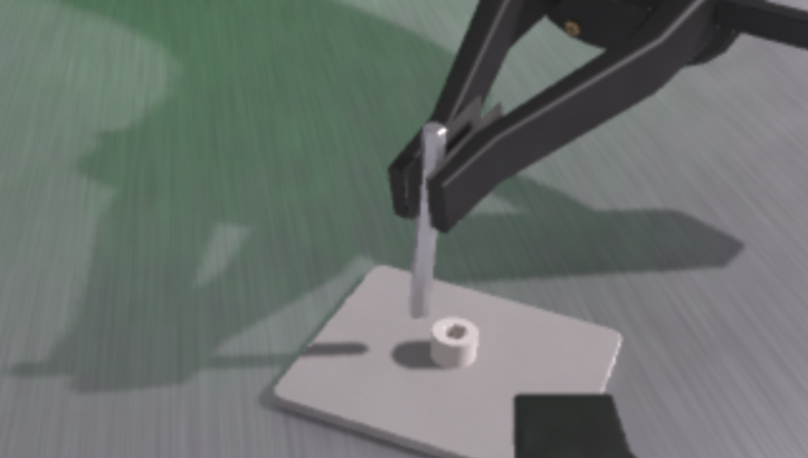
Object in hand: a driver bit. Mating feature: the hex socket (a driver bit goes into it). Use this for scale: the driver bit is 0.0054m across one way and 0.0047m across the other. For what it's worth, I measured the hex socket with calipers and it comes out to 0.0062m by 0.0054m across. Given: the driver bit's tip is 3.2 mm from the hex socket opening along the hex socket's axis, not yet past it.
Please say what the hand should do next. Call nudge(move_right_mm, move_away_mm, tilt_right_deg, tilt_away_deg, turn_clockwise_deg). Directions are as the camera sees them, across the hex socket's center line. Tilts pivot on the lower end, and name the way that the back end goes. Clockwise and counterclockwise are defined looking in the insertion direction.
nudge(9.8, -1.5, 0, 2, 10)
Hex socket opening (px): (455, 331)
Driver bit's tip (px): (418, 314)
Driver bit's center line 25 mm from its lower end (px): (425, 233)
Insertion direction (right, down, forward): [-0.11, 0.82, 0.56]
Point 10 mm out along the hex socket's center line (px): (459, 299)
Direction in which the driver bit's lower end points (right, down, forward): [-0.12, 0.79, 0.60]
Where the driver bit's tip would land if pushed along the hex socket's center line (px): (417, 324)
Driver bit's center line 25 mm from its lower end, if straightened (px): (425, 231)
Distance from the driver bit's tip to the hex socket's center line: 9.9 mm
